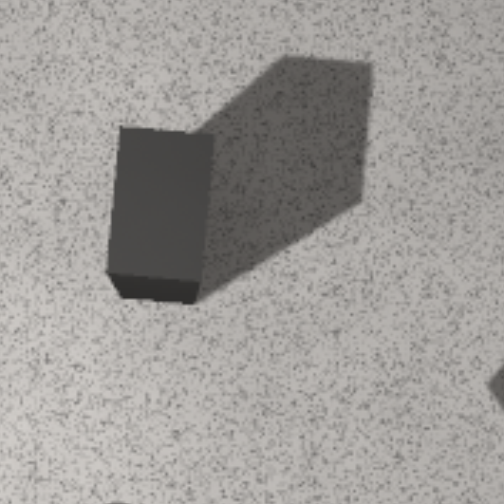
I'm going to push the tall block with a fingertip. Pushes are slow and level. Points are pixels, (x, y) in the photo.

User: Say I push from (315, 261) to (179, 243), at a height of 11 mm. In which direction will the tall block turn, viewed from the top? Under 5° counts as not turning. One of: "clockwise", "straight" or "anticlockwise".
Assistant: straight
